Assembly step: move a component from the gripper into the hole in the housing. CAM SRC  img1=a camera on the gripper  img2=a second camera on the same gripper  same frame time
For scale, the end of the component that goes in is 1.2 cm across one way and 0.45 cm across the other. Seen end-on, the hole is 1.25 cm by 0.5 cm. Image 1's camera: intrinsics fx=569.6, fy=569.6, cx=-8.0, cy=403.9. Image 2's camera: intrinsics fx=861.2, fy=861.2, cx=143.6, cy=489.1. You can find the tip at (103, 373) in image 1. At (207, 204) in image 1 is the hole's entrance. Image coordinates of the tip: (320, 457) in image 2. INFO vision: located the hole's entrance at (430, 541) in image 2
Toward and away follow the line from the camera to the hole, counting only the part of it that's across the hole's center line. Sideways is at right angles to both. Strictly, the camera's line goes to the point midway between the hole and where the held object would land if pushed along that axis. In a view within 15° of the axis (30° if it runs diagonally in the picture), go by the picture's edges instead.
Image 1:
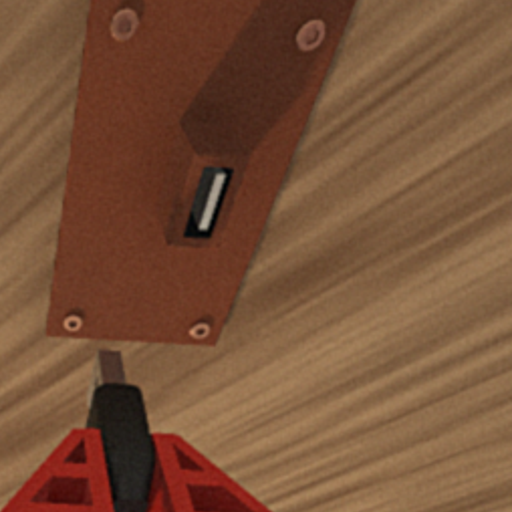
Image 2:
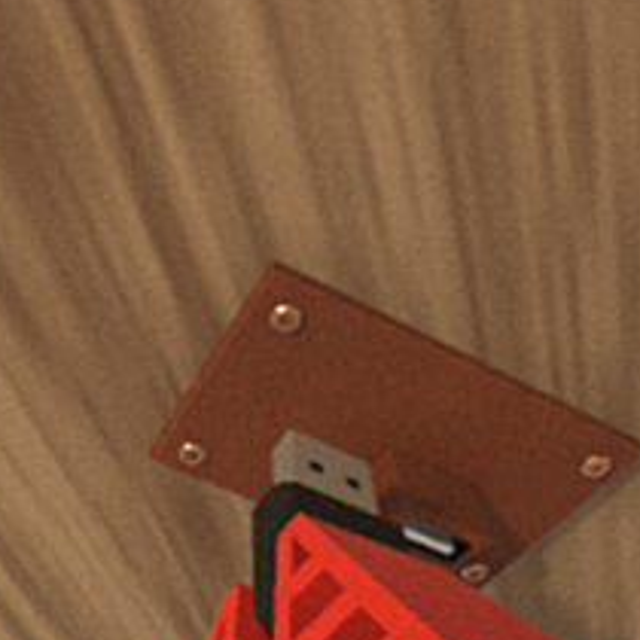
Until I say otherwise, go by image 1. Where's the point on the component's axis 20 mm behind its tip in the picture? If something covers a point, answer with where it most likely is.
(114, 453)
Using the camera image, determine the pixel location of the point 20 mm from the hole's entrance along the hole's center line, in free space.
(238, 269)
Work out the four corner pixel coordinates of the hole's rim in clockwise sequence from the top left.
(203, 166), (235, 168), (210, 239), (182, 237)
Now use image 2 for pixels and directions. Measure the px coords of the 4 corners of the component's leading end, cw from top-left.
(289, 427), (370, 462), (349, 485), (271, 451)
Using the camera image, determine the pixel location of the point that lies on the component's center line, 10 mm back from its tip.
(327, 511)
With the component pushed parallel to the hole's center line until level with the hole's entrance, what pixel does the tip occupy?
(314, 408)
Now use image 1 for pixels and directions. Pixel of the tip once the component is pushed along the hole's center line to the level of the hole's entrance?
(98, 339)
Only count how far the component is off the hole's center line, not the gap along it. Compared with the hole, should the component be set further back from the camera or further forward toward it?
Further forward
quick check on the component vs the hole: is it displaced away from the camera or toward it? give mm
away from the camera, 21.3 mm
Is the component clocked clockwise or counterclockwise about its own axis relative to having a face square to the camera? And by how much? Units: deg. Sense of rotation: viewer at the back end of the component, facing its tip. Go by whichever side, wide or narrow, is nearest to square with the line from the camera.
16° clockwise
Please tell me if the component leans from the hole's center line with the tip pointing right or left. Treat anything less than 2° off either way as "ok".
ok
